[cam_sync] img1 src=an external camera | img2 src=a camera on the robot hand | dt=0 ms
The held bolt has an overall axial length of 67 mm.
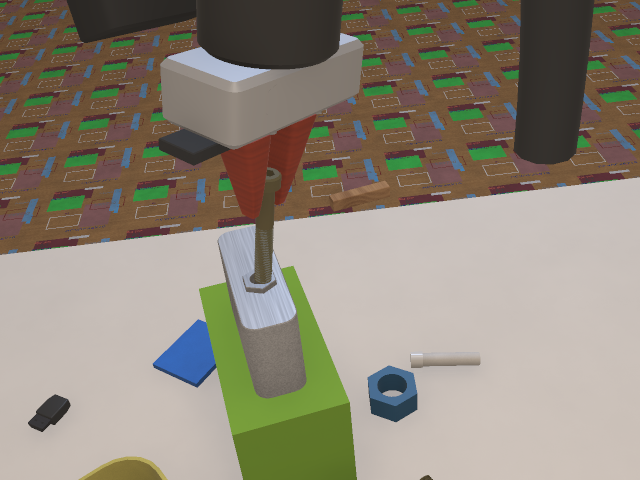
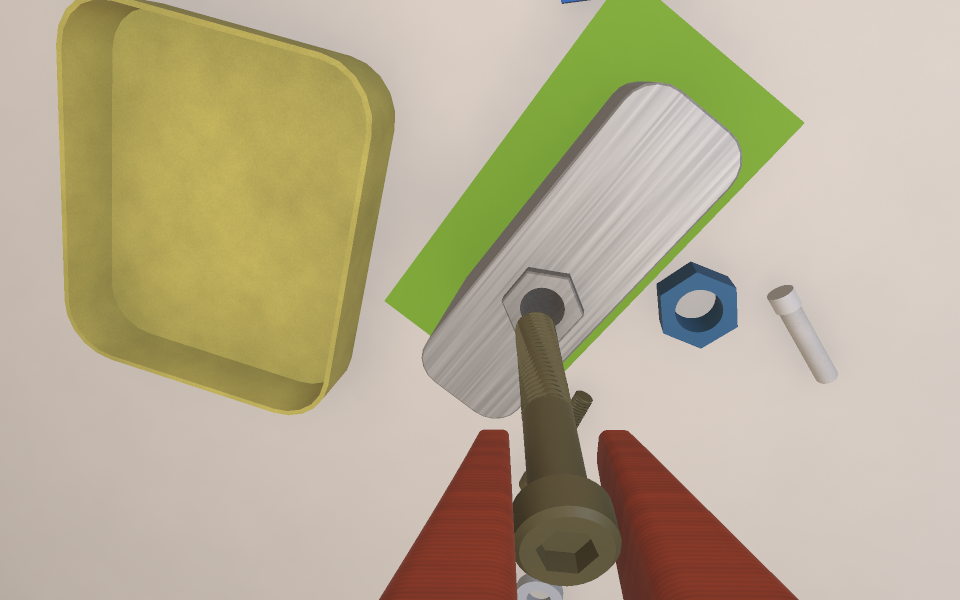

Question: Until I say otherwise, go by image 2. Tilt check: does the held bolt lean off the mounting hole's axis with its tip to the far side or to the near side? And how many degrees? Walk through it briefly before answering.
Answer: Tip at (535, 328)
50 mm back along its center line: (555, 470)
If it were straight, that would be at (509, 449)
The difference has a component of 13.5 px to the far side
At about 5.05 px/mm, that's 13.5 / 5.05 = 2.7 mm
Its rear end leans asin(2.7 / 50) = 3° that way, so its tip points to the near side
Answer: near side, 3 degrees

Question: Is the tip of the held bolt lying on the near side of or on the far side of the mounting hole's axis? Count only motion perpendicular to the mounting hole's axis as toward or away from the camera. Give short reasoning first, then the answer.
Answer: Image 2: tip at (535, 328), mounting hole at (542, 308)
Image 1: tip at (262, 279), mounting hole at (259, 277)
Let g be the gap along the axis, d the offset away from image 2's camera, and s the offset to the right in image 2
s ≈ -0.7 mm
In image 2 it looks 5.1 mm out along the axis: 0.37 g + 0.93 d + 0.01 s = 5.1
In image 1 it looks -1.1 mm out along the axis: 0.78 g - 0.53 d + 0.35 s = -1.1
Solving: g = 2.1 mm, d = 4.7 mm
Answer: far side

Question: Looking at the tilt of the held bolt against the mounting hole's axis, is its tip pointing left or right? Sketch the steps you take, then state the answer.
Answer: Tip at (535, 328)
50 mm back along its center line: (555, 470)
If it were straight, that would be at (509, 449)
The difference has a component of 49.7 px right
At about 6.13 px/mm, that's 49.7 / 6.13 = 8.1 mm
Its rear end leans asin(8.1 / 50) = 9° that way, so its tip points left
Answer: left
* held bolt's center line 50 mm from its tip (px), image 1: (265, 201)
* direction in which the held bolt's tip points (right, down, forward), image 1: [-0.07, 0.84, 0.54]
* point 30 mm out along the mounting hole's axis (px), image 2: (531, 364)
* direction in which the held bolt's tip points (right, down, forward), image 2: [0.02, -0.43, 0.90]
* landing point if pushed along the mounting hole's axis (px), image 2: (535, 325)
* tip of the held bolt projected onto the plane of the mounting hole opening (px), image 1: (263, 282)
